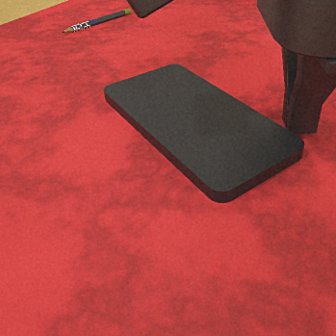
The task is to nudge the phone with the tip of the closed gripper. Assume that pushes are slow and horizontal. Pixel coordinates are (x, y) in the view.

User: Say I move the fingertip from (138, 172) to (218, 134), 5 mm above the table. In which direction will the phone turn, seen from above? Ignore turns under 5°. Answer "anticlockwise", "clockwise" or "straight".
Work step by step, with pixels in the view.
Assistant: In the view, it goes mostly right.
The center of mass is at (192, 117).
The push's line passes below the center of mass.
Pushing right, below the center of mass, turns it counterclockwise.
Answer: anticlockwise
